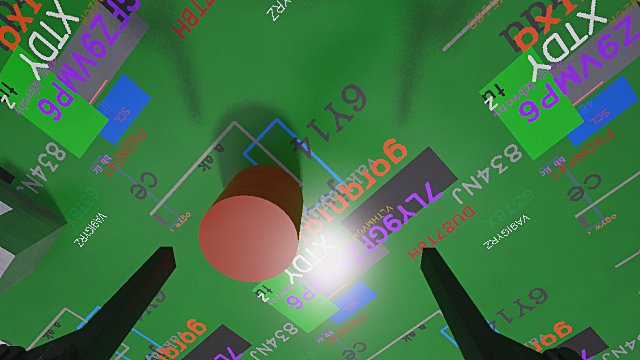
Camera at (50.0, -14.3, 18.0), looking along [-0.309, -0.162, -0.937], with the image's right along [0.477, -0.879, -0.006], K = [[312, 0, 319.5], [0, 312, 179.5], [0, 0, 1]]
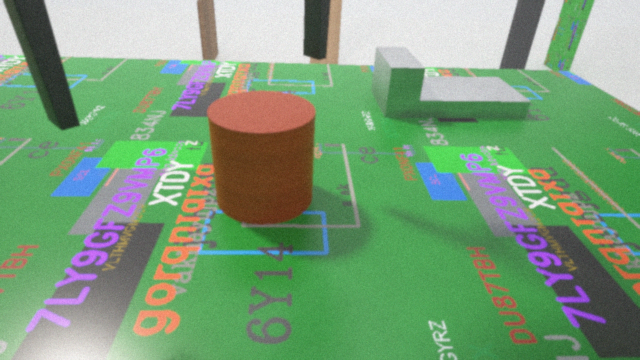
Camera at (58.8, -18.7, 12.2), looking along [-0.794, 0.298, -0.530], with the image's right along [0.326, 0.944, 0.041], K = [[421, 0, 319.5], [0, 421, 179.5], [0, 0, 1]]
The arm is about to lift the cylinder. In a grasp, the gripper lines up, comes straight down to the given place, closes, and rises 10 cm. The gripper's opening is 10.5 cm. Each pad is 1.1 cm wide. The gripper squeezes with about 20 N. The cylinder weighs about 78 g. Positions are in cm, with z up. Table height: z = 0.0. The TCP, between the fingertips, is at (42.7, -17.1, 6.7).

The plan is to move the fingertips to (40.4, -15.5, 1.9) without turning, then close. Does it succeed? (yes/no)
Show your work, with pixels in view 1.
Open fingertips: (171, 228) and (351, 228)
Their height above the table: 1.9 cm
Way in: clear.
The fingers overlap it by 2.8 cm from their tips.
Width at the pads: 4.7 cm
Once gripped, the pads press on it about 10° from head-on.
Weight: about 78 g
Center of mass: (257, 218), 0.9 cm horizontally from the middle of where it's gripped
The pads can hold that.
Answer: yes
